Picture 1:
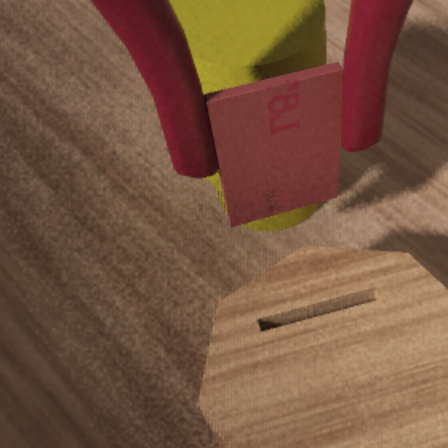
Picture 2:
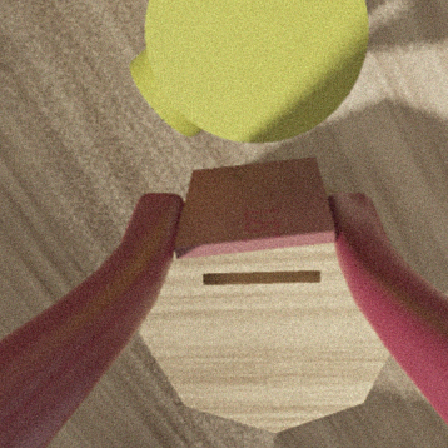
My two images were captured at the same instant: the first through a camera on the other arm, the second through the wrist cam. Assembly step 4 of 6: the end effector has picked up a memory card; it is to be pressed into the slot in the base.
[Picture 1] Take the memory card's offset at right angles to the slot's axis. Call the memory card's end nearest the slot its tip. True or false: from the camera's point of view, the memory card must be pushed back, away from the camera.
False
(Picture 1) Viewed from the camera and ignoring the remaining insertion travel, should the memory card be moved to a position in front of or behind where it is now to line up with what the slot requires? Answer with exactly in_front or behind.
in_front
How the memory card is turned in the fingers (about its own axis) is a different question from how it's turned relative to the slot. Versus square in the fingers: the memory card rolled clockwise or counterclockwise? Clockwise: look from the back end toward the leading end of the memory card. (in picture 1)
counterclockwise
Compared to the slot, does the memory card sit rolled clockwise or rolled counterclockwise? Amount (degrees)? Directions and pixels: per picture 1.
counterclockwise, 4.0 degrees
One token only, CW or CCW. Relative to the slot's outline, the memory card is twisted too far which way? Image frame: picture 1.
CCW
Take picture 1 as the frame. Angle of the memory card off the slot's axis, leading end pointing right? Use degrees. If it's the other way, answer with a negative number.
-1.7
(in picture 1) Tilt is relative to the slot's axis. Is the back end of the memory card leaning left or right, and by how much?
Right, 1.7°
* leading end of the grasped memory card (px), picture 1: (283, 209)
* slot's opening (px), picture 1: (319, 309)
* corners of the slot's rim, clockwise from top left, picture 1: (257, 319), (375, 287), (380, 299), (261, 331)
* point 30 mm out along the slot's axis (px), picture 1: (314, 209)
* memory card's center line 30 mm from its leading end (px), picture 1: (274, 91)
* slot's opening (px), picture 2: (261, 277)
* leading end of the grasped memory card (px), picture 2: (254, 168)
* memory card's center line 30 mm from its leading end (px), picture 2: (255, 239)
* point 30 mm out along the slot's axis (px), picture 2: (258, 369)
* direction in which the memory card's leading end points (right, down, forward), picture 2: [0.00, -0.38, 0.93]
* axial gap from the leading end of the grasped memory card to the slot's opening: 1 mm
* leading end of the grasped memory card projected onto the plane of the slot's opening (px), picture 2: (254, 165)
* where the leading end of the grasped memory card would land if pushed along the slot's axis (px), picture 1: (284, 213)
